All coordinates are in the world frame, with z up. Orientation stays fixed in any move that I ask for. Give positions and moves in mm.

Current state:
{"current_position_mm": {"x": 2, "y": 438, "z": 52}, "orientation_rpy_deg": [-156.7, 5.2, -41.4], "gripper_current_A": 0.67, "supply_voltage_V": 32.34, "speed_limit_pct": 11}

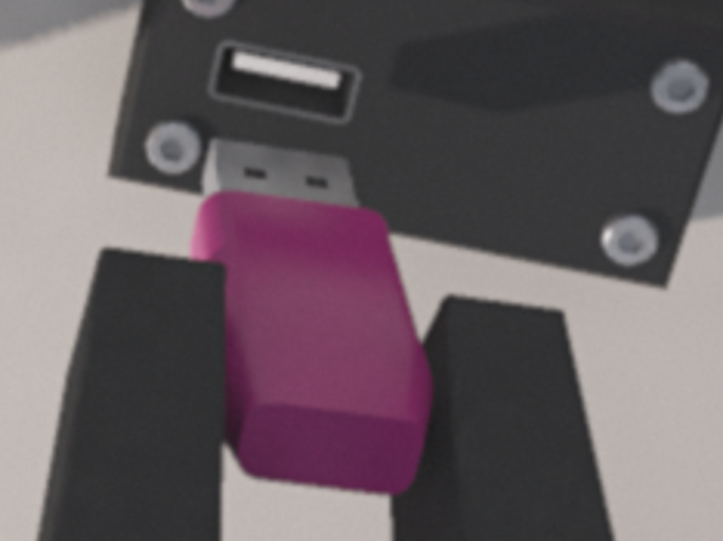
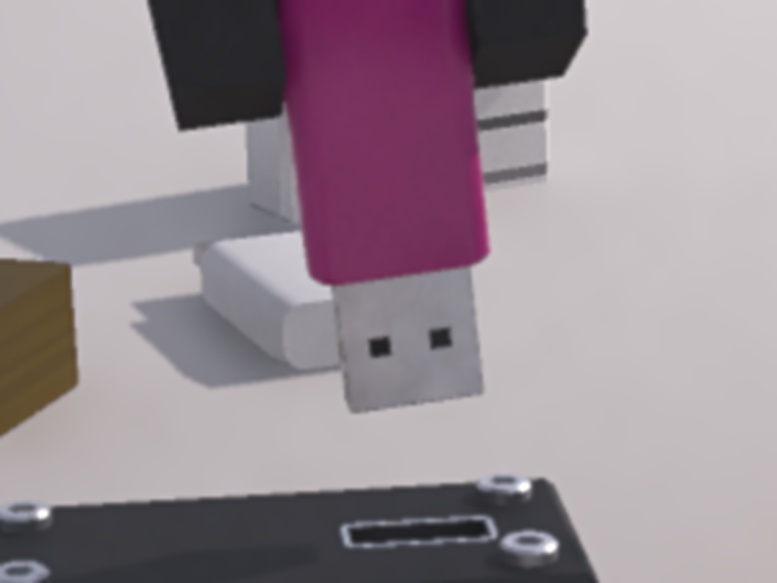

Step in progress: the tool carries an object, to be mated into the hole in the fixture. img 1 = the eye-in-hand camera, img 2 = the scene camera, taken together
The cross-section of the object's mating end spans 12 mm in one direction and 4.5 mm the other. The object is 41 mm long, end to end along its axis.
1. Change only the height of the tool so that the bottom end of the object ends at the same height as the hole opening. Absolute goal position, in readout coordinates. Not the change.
{"x": 2, "y": 438, "z": 41}

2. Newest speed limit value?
11%

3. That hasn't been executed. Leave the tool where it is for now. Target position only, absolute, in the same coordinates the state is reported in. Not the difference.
{"x": 2, "y": 438, "z": 52}
